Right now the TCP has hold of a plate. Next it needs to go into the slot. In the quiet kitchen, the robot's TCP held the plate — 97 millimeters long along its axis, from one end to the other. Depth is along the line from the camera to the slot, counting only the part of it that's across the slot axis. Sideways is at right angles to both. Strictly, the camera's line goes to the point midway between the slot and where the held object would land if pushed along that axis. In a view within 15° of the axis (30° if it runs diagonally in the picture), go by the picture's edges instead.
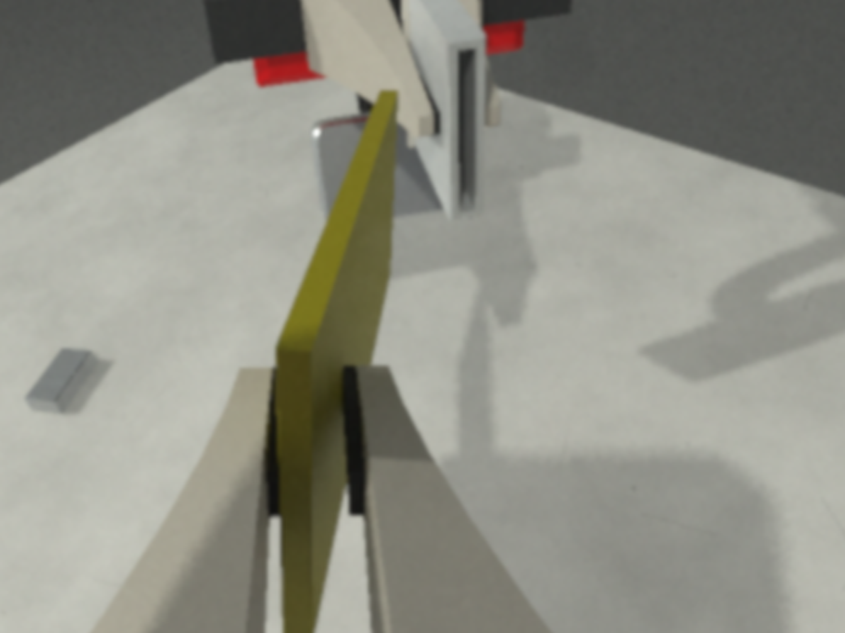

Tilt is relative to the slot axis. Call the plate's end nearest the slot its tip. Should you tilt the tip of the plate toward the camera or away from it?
toward
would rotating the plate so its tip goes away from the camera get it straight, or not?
no
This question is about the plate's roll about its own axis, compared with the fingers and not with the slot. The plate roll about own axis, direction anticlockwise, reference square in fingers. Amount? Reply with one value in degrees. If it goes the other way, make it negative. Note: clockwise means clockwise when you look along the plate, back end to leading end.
-0.6
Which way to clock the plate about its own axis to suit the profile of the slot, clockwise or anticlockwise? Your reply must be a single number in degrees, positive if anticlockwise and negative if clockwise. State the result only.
+5.6
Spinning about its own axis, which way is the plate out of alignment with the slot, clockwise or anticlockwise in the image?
It's out clockwise.
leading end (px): [385, 185]
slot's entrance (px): [467, 135]
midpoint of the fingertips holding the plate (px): [314, 383]
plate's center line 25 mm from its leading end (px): [372, 234]
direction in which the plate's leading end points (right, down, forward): [0.18, -0.39, 0.90]
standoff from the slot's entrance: 13.6 mm
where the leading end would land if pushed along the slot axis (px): [374, 154]
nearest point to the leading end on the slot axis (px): [483, 165]
